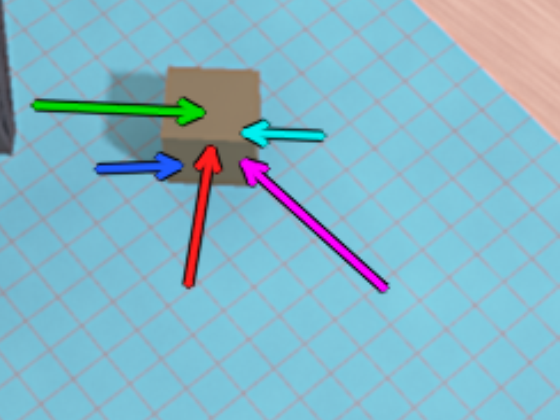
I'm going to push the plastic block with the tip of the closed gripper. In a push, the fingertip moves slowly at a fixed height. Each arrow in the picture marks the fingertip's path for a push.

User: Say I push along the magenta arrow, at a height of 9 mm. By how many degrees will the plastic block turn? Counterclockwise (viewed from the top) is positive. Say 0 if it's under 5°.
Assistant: 0
